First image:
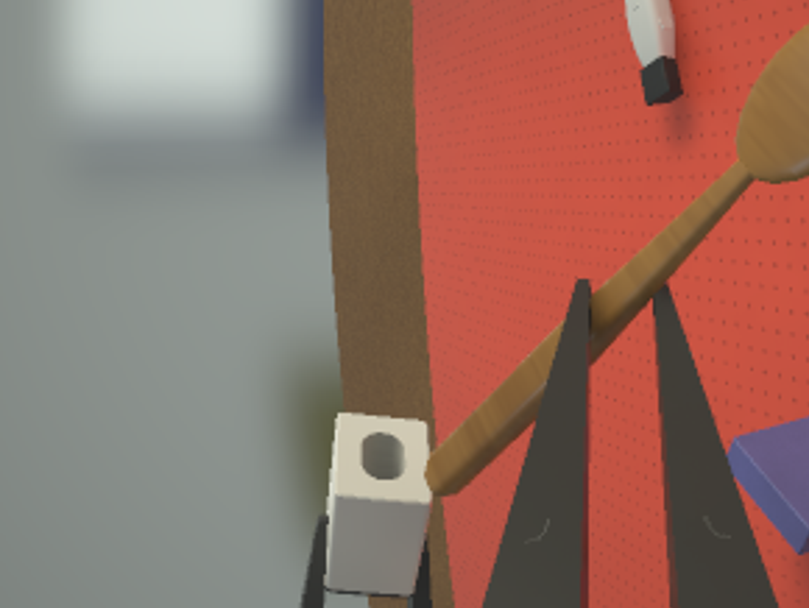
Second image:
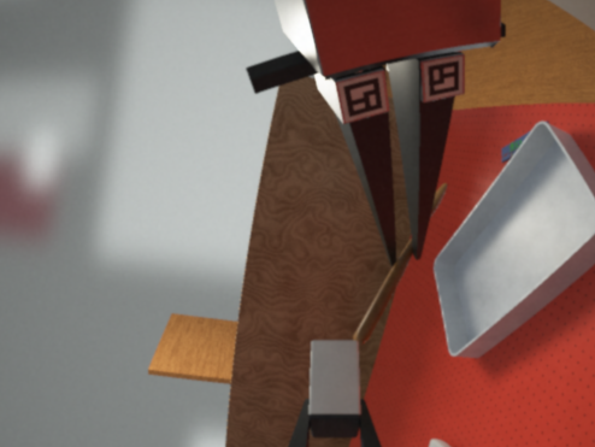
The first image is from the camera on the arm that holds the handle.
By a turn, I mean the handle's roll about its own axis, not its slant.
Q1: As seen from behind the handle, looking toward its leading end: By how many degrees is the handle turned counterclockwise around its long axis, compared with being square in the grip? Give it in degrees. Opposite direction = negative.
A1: 34

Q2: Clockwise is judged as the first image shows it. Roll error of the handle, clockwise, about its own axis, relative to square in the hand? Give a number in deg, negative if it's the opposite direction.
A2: -34
